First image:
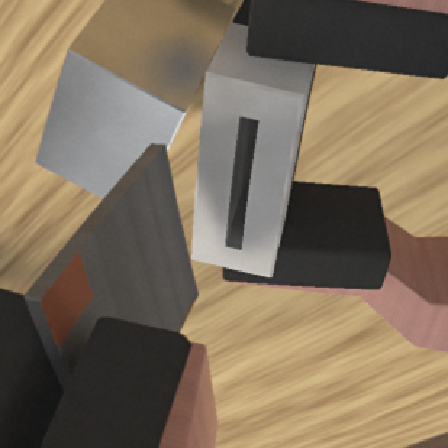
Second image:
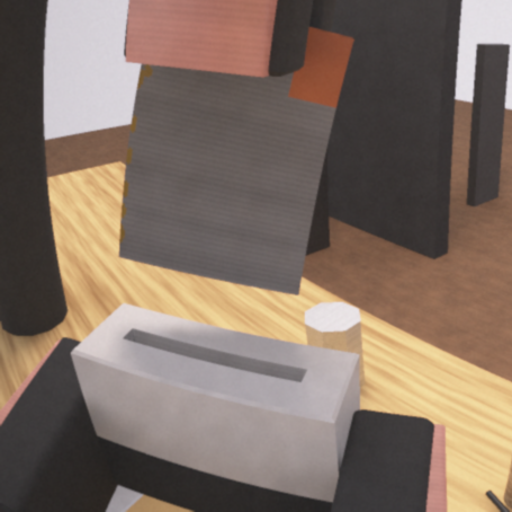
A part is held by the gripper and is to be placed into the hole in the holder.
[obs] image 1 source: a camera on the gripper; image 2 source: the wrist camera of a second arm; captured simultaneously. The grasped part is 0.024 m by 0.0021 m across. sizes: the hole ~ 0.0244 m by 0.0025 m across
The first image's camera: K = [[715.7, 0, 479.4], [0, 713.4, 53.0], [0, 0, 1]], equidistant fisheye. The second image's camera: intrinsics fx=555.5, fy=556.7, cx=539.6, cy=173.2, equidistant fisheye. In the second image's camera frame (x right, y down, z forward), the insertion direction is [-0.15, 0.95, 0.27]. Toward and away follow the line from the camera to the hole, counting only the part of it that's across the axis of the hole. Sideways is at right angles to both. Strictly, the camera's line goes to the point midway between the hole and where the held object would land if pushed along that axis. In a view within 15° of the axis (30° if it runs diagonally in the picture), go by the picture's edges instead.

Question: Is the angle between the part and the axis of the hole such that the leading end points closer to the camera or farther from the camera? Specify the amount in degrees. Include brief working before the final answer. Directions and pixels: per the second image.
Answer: If it were straight, the part would be seen about 62° from end-on
It's seen about 64° from end-on
Its back end leans 64 - 62 = 2° farther from the camera, so its leading end points closer to the camera
Answer: Closer, 2 degrees
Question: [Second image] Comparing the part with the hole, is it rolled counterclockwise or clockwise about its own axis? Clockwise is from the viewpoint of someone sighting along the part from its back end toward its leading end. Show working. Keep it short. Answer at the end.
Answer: Across its leading end, its midline runs from (121, 255) to (299, 292)
Matched to the hole, that would run from (132, 246) to (294, 304)
So it's rolled about 16° counterclockwise
Answer: Counterclockwise
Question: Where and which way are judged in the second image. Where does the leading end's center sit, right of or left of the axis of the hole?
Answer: Right
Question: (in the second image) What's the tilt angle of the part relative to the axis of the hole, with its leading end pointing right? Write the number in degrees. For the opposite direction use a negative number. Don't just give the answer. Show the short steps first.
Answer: Leading end at (207, 275)
20 mm back along its center line: (230, 116)
If it were straight, that would be at (201, 114)
The difference has a component of 29.7 px right
At about 8.35 px/mm, that's 29.7 / 8.35 = 3.6 mm
Its back end leans asin(3.6 / 20) = 10° that way, so its leading end points left
Answer: -10
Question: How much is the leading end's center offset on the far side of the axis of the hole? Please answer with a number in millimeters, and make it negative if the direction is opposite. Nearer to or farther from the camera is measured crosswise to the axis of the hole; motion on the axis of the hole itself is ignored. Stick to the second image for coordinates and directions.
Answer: 7.9
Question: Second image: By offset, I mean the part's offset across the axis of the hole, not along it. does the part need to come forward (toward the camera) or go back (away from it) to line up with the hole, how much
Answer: forward, 7.9 mm
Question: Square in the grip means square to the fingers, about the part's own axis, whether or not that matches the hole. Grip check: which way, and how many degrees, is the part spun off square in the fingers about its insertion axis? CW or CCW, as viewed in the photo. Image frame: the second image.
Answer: CCW 9°
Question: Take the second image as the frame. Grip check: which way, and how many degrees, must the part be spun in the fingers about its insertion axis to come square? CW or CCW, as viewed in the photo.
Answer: CW 9°
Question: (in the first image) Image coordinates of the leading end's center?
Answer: (175, 223)
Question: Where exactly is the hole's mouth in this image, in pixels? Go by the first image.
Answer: (240, 188)
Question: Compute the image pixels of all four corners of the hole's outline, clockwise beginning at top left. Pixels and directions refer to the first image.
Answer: (239, 115), (259, 120), (241, 250), (225, 246)
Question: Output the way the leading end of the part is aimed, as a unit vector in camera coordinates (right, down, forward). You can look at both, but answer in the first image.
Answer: [0.00, -0.34, 0.94]
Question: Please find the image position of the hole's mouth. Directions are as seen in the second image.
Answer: (209, 355)
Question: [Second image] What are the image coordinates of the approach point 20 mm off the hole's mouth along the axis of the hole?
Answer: (192, 193)
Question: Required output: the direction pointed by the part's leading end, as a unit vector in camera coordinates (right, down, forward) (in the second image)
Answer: [-0.28, 0.95, 0.14]
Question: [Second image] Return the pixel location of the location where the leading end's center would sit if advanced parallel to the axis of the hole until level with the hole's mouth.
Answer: (212, 319)
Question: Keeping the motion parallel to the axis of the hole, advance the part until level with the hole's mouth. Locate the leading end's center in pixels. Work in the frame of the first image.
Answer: (187, 191)
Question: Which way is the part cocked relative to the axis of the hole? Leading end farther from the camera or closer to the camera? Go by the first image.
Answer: Farther
